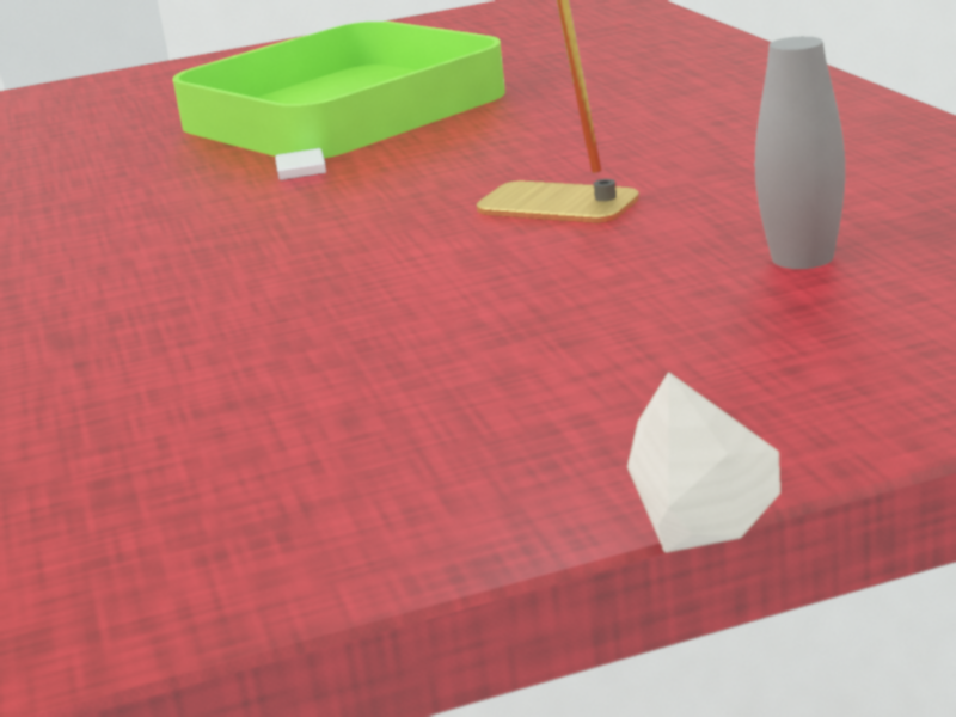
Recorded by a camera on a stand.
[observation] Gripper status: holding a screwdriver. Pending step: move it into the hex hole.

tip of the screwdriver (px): (596, 171)
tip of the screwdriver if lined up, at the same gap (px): (603, 170)
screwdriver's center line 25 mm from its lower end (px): (584, 107)
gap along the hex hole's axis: 4.5 mm
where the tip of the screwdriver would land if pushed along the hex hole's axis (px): (597, 182)
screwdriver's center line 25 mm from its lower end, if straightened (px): (591, 106)
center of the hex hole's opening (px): (604, 182)

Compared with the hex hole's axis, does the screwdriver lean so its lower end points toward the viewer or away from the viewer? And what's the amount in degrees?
1 degree toward

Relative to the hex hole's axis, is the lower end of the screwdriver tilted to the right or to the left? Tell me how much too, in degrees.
6 degrees right

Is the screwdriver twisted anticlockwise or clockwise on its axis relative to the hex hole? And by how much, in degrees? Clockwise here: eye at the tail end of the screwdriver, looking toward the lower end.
Unclear from this view: probably between 61 degrees clockwise and 12 degrees clockwise. A closer look or another angle would help.
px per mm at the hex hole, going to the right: 2.7
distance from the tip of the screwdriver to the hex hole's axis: 2.5 mm
